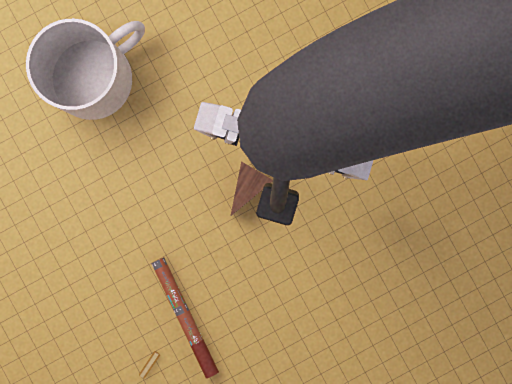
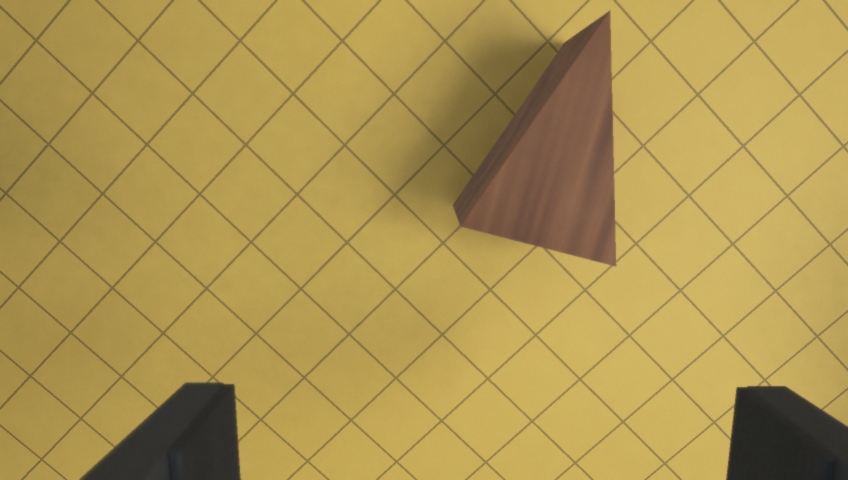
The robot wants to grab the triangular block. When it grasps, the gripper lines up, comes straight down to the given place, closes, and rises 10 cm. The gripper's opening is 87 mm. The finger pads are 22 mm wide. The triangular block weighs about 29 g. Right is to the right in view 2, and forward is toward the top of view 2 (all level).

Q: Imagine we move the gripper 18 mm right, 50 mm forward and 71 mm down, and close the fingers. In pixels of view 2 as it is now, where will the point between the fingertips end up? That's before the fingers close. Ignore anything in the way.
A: (526, 149)

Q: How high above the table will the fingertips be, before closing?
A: 15 mm

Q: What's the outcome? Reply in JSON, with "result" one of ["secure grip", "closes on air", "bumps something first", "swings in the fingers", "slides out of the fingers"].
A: {"result": "secure grip"}

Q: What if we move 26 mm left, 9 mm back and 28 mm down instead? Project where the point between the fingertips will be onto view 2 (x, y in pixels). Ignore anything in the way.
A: (355, 412)
